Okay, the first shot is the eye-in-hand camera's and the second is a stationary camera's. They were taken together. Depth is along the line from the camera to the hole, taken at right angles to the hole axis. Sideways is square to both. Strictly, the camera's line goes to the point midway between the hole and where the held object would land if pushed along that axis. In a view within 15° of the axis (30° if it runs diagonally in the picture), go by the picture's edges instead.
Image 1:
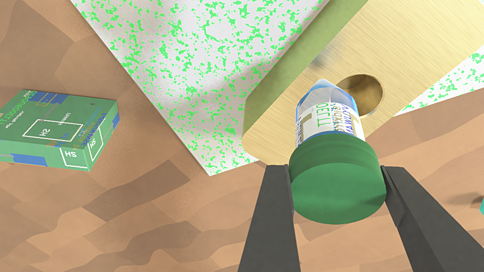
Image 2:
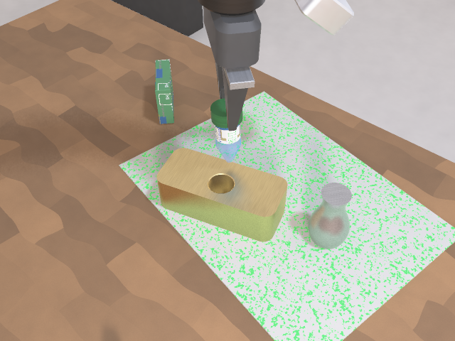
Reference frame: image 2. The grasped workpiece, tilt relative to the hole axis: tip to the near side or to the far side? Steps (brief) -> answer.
Tip at (229, 160)
30 mm back along its center line: (228, 135)
If it were straight, that would be at (229, 136)
The difference has a component of 1.2 px to the far side
At about 0.76 px/mm, that's 1.2 / 0.76 = 1.6 mm
Its tail end leans asin(1.6 / 30) = 3° that way, so its tip points to the near side
Answer: near side
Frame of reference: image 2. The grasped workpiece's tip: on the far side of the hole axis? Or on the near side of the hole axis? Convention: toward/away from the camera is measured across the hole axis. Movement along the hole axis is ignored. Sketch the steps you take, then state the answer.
Image 2: tip at (229, 160), hole at (221, 183)
Image 1: tip at (322, 84), hole at (356, 98)
Let g be the gap along the axis, d the offset away from image 2's camera, and s the offset to the right in image 2
s ≈ 7.9 mm
In image 2 it looks 20.8 mm out along the axis: 0.67 g + 0.74 d - 0.01 s = 20.8
In image 1 it looks -10.6 mm out along the axis: 0.58 g - 0.51 d - 0.64 s = -10.6
Solving: g = 8.5 mm, d = 20.5 mm
Answer: far side
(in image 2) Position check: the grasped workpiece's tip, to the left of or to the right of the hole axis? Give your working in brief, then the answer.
Tip at (229, 160), hole at (221, 183)
Gap along the axis ≈ 8.5 mm
Pushed straight in, it lands at (229, 167)
Its miss has a component of 8.5 px right
Scale that way ≈ 1.08 px/mm
Offset = 8.5 / 1.08 = 7.9 mm
Answer: right
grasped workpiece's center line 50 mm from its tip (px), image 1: (332, 169)
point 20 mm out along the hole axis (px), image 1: (366, 123)
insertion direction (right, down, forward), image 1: [0.06, -0.63, 0.77]
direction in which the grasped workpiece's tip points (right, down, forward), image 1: [0.12, -0.64, 0.76]
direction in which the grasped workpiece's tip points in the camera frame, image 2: [0.04, 0.73, 0.69]
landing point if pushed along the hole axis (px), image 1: (319, 74)
